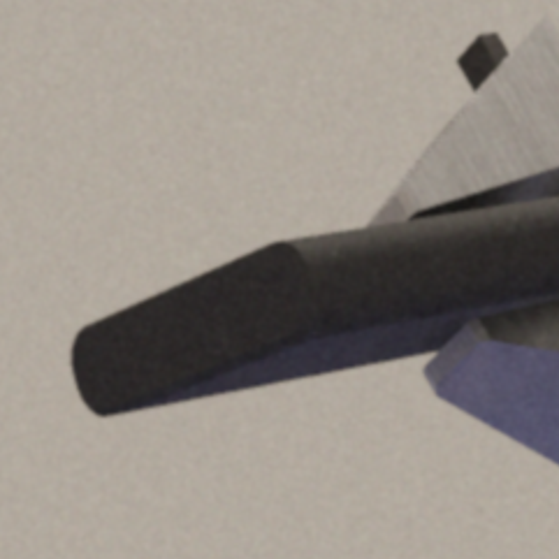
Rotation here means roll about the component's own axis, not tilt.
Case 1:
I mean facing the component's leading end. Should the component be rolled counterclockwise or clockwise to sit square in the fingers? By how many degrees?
counterclockwise, 19°
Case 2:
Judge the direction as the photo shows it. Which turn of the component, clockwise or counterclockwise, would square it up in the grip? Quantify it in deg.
counterclockwise, 19°
